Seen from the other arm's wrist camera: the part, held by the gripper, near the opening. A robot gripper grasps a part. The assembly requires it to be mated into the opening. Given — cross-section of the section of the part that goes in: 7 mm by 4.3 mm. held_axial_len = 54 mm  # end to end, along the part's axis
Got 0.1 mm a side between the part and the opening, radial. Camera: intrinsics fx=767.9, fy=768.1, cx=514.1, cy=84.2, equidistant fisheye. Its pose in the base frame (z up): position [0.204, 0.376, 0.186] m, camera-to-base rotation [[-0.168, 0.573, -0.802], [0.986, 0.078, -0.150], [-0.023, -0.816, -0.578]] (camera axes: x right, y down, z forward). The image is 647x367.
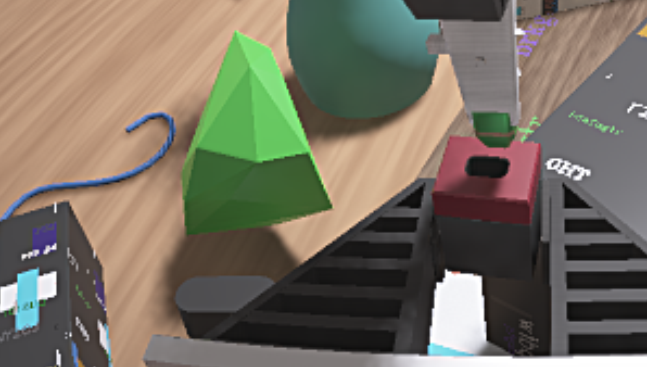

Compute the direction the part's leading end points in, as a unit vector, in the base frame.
[-0.04, 0.08, -1.00]
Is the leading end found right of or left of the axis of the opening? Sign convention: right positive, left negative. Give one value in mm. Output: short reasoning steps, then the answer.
Leading end at (498, 142), opening at (487, 166)
Gap along the axis ≈ 5.0 mm
Pushed straight in, it lands at (500, 162)
Its miss has a component of 13.2 px right
Scale that way ≈ 5.69 px/mm
Offset = 13.2 / 5.69 = 2.3 mm
So: 2.3
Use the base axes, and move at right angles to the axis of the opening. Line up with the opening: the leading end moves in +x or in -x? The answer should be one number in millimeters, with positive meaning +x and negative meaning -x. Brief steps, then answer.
Move right ≈ -2.3 mm, along [-0.25, 0.97, 0.03]
Move away from the camera ≈ -0.7 mm, along [-0.96, -0.25, 0.10]
x: -2.3 × -0.25 + -0.7 × -0.96 = 1.2 mm
So: 1.2
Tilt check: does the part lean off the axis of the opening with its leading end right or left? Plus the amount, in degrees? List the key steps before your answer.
Leading end at (498, 142)
20 mm back along its center line: (482, 46)
If it were straight, that would be at (491, 51)
The difference has a component of 8.3 px left
At about 6.46 px/mm, that's 8.3 / 6.46 = 1.3 mm
Its tail end leans asin(1.3 / 20) = 4° that way, so its leading end points right
So: right, 4 degrees
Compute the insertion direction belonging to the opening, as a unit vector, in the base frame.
[-0.10, 0.00, -0.99]
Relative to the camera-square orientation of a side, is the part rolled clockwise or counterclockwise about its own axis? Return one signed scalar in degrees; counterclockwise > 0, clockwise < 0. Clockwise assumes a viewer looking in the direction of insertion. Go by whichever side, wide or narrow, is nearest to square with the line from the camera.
-18
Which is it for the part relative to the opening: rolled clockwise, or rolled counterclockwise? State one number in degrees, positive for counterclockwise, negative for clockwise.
-1
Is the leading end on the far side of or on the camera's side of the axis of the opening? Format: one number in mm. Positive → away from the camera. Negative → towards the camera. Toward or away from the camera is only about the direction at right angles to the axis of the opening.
0.7
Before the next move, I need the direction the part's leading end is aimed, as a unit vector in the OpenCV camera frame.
[0.11, 0.79, 0.60]
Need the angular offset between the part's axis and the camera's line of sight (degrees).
49 degrees
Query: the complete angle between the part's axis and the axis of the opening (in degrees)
6 degrees
